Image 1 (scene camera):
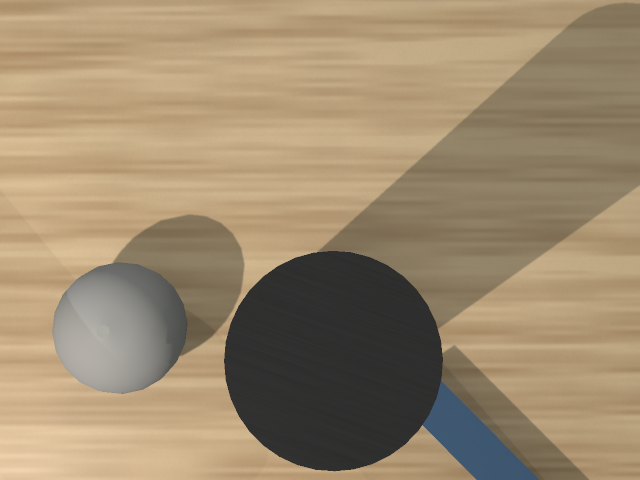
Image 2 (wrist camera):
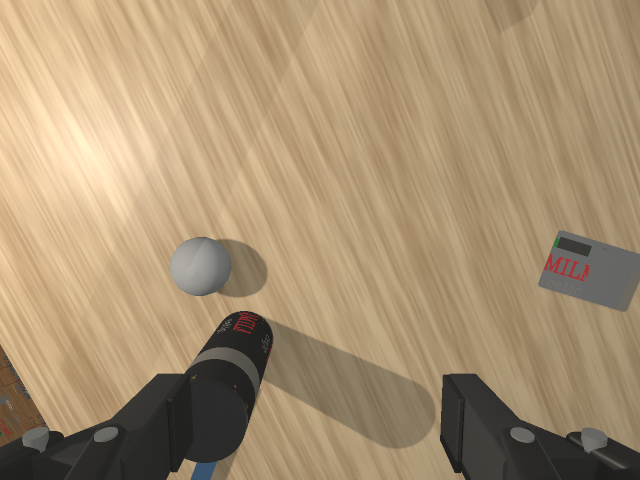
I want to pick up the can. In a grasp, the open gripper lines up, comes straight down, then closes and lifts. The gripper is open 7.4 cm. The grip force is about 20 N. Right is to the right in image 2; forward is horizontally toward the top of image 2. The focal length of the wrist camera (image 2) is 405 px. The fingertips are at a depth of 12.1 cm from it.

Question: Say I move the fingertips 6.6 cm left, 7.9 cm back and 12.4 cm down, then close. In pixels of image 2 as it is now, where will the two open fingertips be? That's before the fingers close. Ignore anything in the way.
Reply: [155, 413] and [273, 413]

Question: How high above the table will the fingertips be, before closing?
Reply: 12.3 cm

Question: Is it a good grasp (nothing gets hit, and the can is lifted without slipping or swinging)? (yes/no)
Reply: yes
